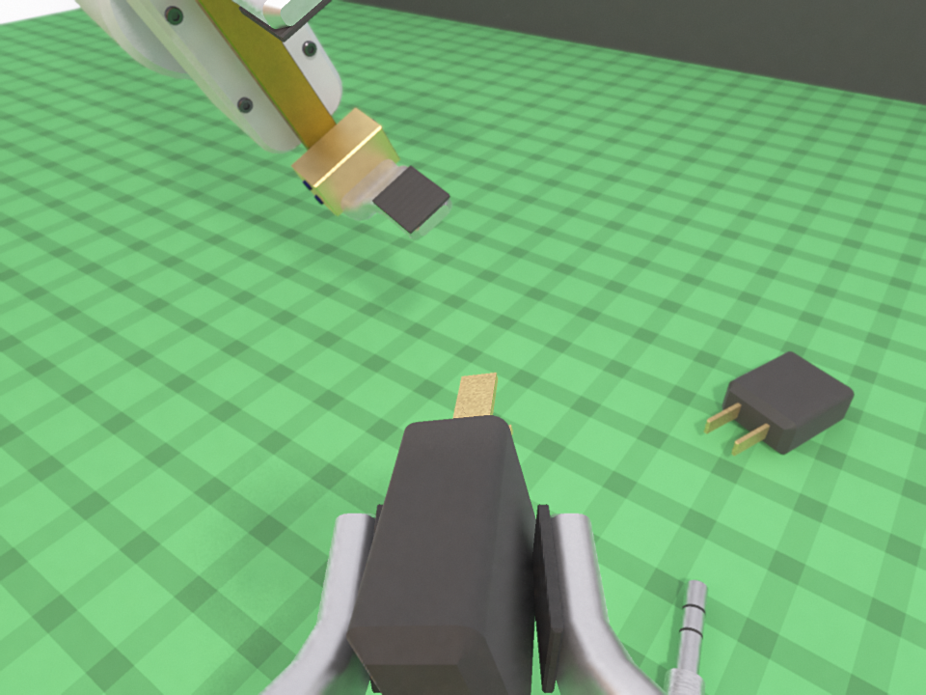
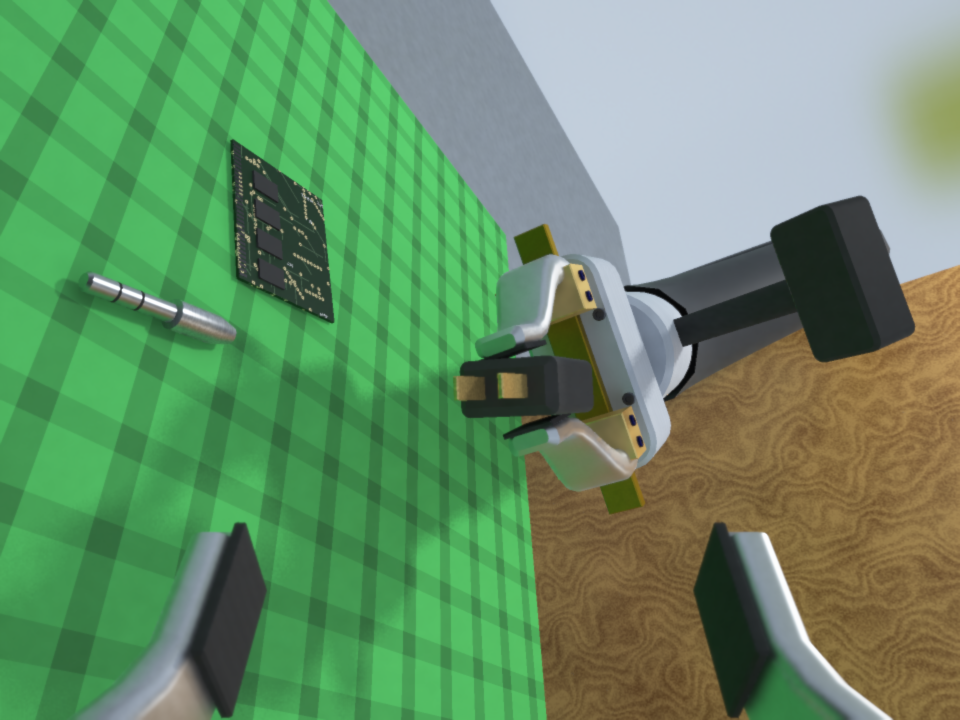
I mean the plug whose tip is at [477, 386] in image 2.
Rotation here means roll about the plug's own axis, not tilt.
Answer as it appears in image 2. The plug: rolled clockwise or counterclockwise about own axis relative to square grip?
clockwise
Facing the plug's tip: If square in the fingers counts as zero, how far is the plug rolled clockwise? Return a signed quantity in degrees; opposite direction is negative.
14
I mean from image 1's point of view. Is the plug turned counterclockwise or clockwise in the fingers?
counterclockwise
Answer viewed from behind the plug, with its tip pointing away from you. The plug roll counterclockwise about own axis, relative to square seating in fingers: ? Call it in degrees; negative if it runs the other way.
14
